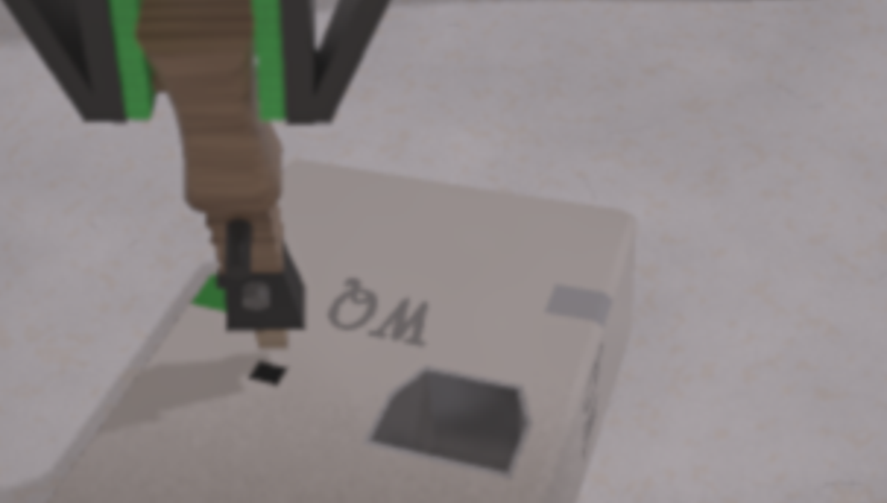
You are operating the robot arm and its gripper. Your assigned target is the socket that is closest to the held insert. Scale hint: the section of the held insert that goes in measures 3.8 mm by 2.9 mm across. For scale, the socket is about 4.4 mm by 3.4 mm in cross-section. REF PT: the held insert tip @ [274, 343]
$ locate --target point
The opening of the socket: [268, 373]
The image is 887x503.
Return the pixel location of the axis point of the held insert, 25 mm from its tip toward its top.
[252, 253]

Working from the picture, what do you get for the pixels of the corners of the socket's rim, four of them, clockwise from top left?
[259, 360], [288, 367], [277, 386], [247, 378]

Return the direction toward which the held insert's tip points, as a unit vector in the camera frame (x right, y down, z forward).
[0.03, 0.65, 0.76]

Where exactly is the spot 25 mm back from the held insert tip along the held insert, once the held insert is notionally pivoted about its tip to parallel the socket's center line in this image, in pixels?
[238, 200]

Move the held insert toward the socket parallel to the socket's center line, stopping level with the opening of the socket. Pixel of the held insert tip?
[278, 357]

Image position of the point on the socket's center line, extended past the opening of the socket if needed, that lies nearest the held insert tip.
[264, 358]

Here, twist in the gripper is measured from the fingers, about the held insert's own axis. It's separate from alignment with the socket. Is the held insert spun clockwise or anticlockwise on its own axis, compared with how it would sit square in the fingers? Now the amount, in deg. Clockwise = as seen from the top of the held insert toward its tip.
Hard to tell from this view: somewhere between 24 deg clockwise and 9 deg anticlockwise. I'd look again from closer, or from another side.

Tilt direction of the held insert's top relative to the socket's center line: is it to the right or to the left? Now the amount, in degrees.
0 deg

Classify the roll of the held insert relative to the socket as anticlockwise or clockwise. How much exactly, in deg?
Can't tell exactly from this view: somewhere between 12 deg anticlockwise and 45 deg anticlockwise. I'd look again from closer, or from another side.

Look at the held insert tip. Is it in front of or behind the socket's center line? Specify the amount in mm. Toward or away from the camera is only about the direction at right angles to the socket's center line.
2 mm behind

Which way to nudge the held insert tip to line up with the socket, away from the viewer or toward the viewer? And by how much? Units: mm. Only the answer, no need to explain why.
2 mm toward

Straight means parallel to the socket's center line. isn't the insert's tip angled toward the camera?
no
